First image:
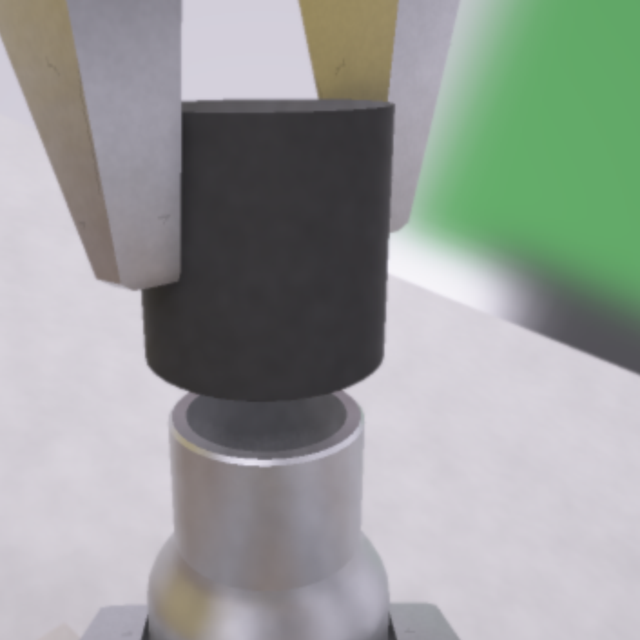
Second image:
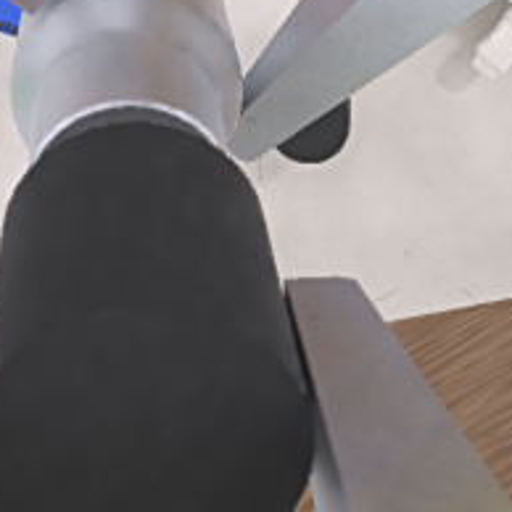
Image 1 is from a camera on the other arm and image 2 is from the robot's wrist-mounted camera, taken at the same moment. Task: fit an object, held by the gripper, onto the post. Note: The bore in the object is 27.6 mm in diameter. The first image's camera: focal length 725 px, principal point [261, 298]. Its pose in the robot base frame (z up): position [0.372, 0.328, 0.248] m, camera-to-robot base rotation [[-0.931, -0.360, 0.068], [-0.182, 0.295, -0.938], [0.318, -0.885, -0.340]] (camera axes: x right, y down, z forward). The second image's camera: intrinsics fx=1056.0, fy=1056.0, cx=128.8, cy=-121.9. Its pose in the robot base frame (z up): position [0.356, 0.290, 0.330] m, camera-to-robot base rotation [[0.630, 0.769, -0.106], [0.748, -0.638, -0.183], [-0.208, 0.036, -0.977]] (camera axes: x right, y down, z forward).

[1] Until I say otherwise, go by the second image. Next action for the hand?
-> It's lined up and straight, so guide it straight on.
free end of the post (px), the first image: [266, 411]
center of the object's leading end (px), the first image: [264, 350]
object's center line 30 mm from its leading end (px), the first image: [262, 115]
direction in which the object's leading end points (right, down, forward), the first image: [0.01, 0.95, 0.30]
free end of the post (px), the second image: [129, 196]
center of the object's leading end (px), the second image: [134, 238]
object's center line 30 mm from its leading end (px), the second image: [141, 442]
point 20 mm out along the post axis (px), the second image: [133, 303]
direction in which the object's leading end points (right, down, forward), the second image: [-0.02, -0.29, 0.96]
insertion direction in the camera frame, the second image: [-0.02, -0.29, 0.96]
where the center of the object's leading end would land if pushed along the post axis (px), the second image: [132, 195]
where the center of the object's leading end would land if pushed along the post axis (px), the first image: [265, 412]
